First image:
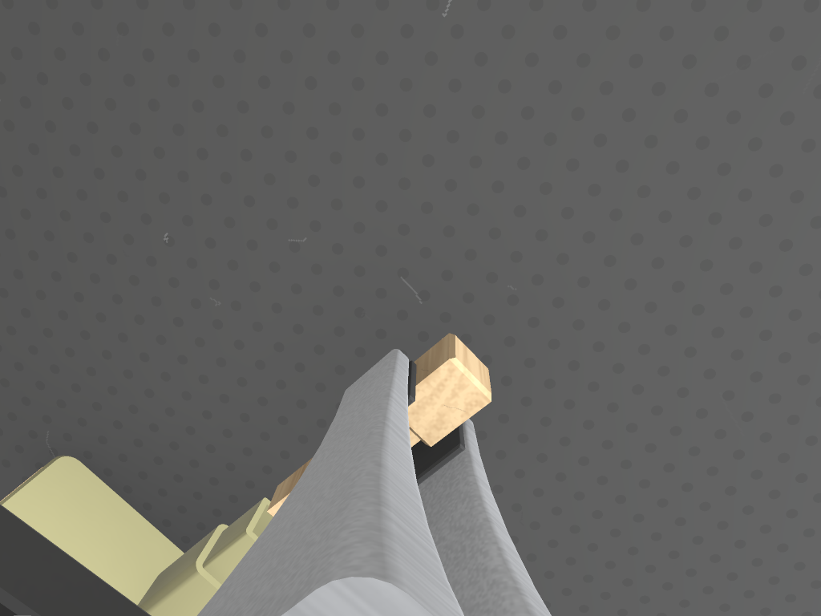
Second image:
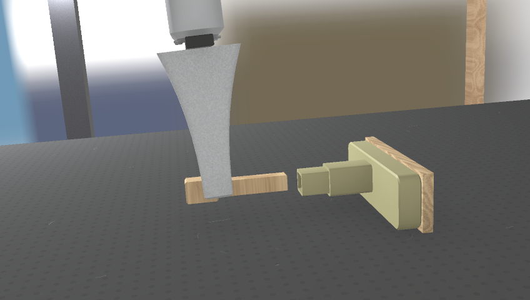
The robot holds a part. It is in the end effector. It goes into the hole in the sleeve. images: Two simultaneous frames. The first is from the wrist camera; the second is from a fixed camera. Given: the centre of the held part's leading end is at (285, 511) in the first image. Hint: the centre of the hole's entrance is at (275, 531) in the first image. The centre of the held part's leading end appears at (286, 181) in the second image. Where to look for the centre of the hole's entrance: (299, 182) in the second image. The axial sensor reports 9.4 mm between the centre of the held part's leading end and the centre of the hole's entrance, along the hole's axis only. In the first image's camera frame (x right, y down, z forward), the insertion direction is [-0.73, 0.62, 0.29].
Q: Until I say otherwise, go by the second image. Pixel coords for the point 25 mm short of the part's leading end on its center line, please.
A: (247, 184)

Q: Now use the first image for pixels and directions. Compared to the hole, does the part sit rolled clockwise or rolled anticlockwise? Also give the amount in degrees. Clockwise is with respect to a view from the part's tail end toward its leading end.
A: anticlockwise, 4°

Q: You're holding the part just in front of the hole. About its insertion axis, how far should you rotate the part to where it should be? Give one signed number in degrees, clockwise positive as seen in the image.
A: +4°

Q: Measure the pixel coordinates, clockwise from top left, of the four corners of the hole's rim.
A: (267, 504), (296, 531), (283, 559), (252, 531)

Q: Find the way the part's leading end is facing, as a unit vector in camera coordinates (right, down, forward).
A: [-0.73, 0.62, 0.29]

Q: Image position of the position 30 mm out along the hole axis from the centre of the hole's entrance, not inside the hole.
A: (352, 471)

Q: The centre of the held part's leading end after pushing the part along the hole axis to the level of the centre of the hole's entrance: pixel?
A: (261, 529)

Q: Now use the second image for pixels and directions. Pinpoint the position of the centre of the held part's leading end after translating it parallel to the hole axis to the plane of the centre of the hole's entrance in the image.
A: (300, 179)

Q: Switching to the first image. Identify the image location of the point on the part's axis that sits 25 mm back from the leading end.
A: (351, 458)

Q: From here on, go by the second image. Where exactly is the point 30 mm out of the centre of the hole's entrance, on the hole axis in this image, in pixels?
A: (254, 186)

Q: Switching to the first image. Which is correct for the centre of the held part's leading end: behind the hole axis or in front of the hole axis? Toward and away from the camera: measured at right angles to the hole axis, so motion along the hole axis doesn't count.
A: in front

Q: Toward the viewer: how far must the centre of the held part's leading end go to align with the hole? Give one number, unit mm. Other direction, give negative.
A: -3.8

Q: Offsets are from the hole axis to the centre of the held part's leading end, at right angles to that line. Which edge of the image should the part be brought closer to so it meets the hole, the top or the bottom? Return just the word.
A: bottom

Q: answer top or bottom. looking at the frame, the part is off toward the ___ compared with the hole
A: top

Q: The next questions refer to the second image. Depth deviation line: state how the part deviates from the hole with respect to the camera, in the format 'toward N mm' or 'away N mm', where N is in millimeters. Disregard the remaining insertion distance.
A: toward 4.3 mm
